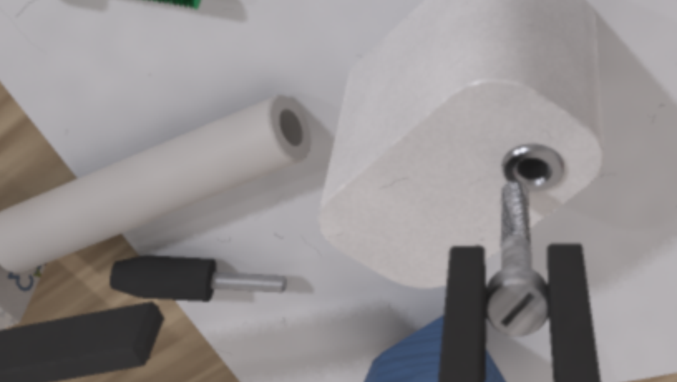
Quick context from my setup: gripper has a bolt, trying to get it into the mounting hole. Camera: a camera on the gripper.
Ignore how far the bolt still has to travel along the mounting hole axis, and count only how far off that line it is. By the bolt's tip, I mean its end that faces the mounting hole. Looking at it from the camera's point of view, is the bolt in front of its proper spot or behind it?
behind
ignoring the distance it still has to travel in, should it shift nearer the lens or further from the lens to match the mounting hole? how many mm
nearer the lens, 3 mm
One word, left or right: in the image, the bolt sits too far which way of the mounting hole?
left
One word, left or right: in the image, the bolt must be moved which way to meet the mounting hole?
right
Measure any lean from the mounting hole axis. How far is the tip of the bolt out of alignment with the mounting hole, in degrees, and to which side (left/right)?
2 degrees, left
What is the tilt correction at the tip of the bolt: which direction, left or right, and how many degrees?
Right, 2°
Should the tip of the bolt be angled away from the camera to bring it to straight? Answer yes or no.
no
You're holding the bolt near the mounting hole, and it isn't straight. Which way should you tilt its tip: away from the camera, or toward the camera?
toward
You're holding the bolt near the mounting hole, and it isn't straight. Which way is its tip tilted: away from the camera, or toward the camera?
away
